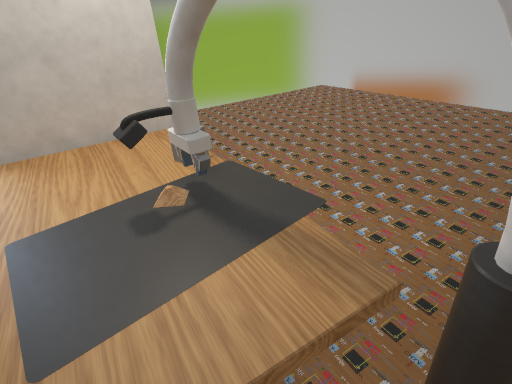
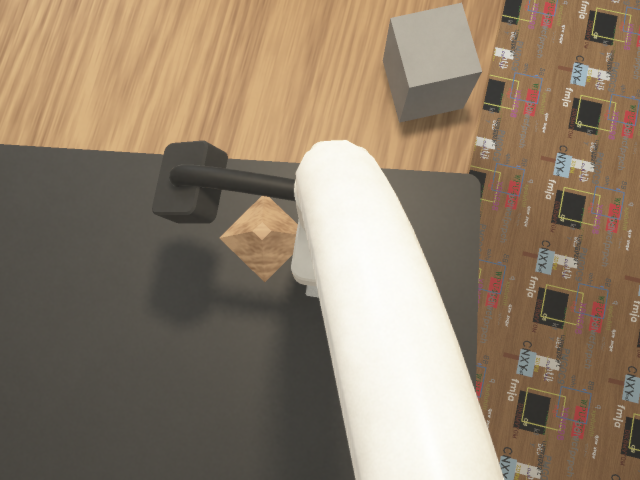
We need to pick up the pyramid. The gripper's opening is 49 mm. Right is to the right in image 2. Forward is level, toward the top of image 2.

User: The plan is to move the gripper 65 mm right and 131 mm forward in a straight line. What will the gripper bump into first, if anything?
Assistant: The block
